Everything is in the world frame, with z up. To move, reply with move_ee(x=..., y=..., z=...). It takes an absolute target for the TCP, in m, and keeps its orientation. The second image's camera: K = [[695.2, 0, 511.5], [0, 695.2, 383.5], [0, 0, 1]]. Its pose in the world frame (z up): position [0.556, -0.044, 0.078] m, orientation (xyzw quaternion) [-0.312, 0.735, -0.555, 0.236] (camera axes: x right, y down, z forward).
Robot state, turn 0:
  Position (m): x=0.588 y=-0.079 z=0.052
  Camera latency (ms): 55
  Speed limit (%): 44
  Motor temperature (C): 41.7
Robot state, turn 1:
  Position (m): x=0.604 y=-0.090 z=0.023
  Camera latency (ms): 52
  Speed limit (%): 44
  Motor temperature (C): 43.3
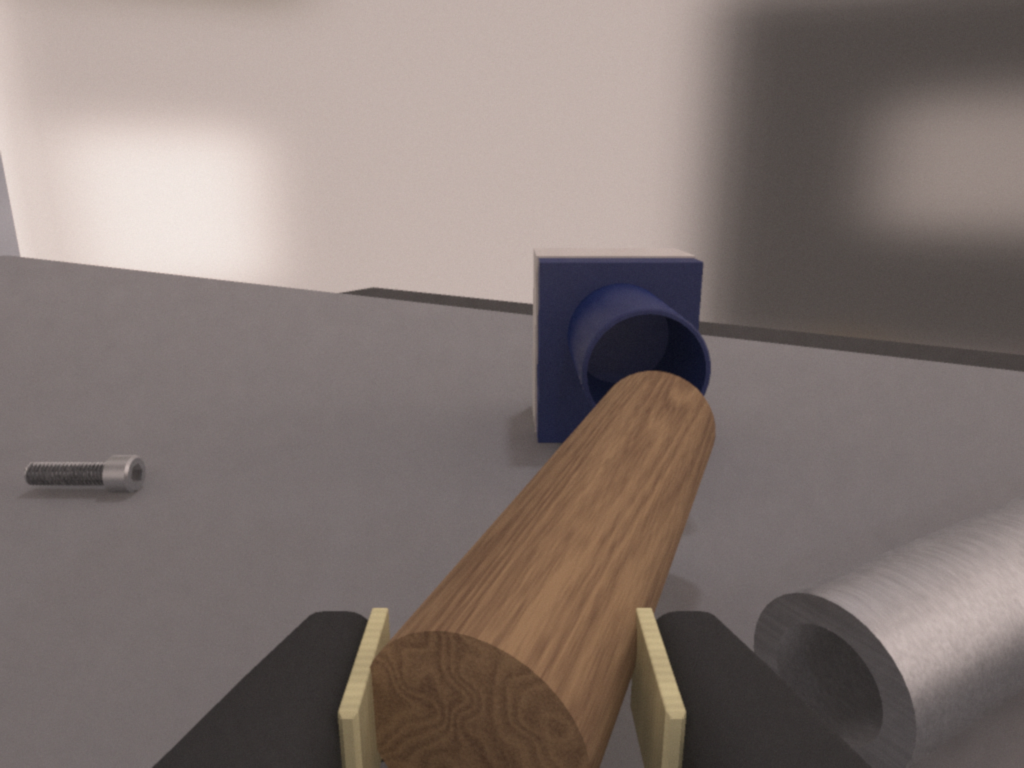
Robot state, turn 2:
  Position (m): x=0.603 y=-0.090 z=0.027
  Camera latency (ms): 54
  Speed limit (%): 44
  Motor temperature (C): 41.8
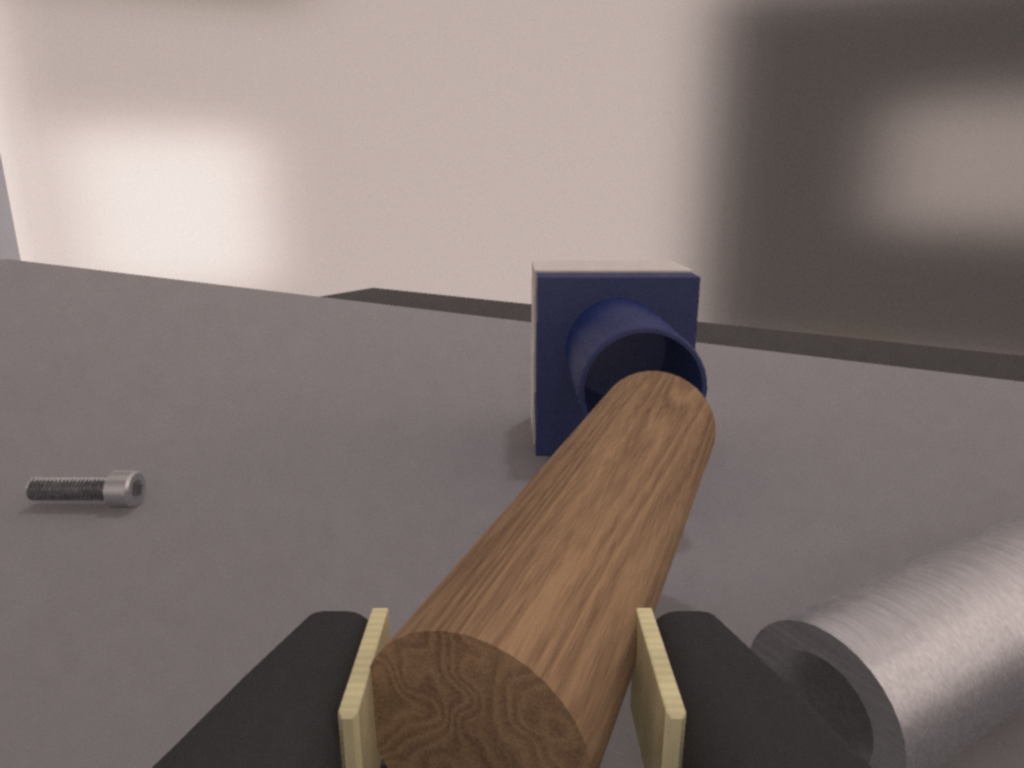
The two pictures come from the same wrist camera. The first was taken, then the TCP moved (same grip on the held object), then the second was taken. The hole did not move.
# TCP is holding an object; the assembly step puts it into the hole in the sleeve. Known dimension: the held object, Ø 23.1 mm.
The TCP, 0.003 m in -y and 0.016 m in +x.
move_ee(x=0.619, y=-0.093, z=0.027)
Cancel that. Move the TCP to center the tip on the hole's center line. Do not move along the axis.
move_ee(x=0.602, y=-0.091, z=0.028)
